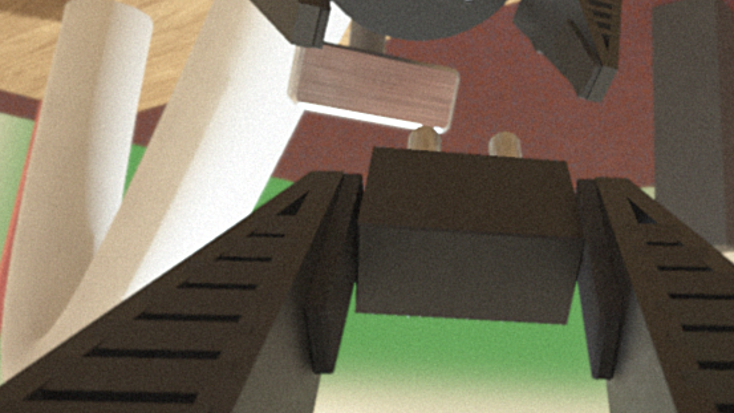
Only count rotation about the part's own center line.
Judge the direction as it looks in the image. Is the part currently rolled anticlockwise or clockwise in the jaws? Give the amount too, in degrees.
Clockwise, 5 degrees

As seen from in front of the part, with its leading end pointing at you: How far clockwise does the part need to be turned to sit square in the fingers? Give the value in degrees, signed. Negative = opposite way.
5

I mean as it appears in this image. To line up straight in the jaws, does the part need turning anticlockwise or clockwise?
Anticlockwise
